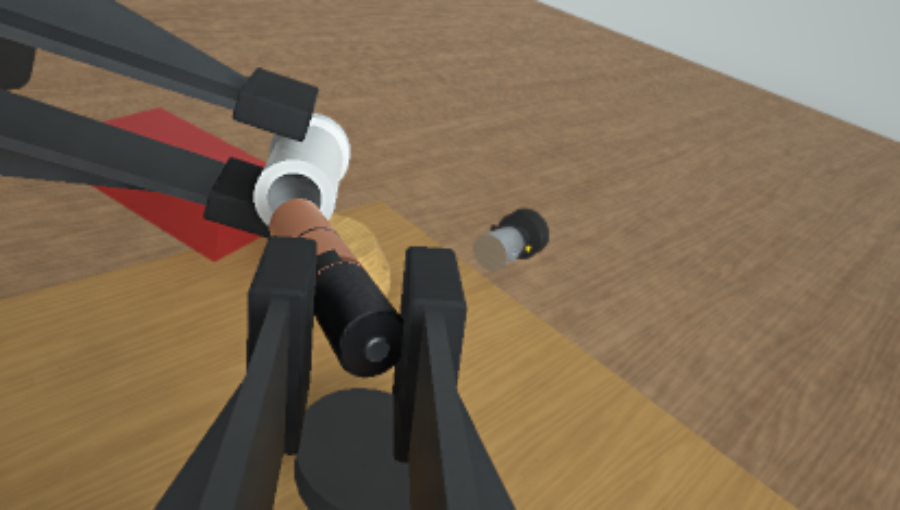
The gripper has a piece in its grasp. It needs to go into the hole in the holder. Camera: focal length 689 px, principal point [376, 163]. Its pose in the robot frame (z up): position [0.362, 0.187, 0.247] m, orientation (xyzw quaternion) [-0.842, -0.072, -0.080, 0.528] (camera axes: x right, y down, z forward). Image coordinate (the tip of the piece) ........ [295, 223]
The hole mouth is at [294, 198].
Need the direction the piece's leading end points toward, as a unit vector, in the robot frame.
[-0.35, 0.92, -0.19]
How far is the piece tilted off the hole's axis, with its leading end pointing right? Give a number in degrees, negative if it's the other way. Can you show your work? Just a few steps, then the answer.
Leading end at [295, 223]
30 mm back along its center line: [343, 297]
If it were straight, that would be at [271, 303]
The difference has a component of 66.9 px right
At about 6.53 px/mm, that's 66.9 / 6.53 = 10.2 mm
Its back end leans asin(10.2 / 30) = 20° that way, so its leading end points left
Answer: -20
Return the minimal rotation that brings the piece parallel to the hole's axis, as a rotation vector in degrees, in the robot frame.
[4, -3, -20]
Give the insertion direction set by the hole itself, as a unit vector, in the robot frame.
[0.00, 0.99, -0.12]
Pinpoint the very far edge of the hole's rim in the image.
[286, 222]
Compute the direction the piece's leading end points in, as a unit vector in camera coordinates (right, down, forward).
[-0.35, -0.30, 0.89]
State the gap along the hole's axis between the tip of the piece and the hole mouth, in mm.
12.8
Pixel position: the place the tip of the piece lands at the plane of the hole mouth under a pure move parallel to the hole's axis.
[303, 198]
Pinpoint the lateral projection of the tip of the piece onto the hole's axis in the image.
[286, 223]
